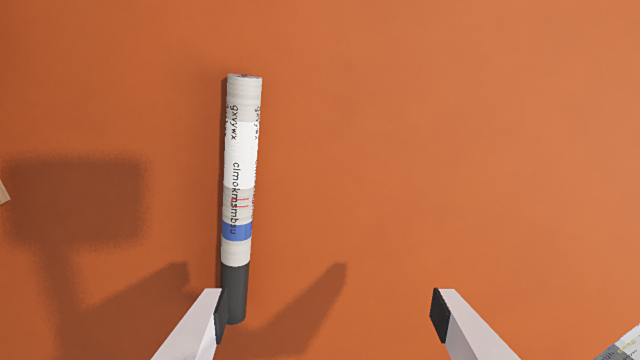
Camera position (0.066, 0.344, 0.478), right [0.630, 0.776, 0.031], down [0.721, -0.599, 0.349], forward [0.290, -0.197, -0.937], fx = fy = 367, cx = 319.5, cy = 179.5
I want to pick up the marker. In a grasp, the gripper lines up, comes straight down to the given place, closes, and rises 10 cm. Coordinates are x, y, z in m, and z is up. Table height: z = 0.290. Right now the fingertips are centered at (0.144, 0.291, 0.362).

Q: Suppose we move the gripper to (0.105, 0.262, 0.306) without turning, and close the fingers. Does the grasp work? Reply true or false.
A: false

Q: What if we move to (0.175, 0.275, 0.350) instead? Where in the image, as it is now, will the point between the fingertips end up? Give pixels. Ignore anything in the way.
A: (343, 347)
